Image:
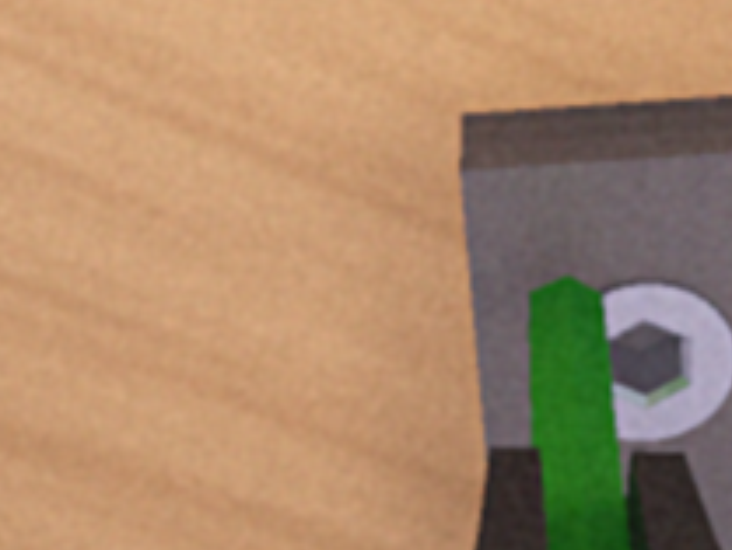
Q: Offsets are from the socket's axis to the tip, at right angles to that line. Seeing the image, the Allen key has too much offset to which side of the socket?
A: The left
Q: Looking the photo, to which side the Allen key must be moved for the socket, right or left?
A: Right
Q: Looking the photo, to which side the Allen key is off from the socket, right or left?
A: Left
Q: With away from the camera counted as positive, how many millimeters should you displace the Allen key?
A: 8 mm
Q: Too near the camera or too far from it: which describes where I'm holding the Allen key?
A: Too near the camera.
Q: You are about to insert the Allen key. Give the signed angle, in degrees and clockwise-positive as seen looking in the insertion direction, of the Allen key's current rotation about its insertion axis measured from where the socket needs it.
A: +6°
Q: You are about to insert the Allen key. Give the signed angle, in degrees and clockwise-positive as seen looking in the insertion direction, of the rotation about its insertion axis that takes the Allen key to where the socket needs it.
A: -6°
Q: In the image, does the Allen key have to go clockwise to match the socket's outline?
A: No.
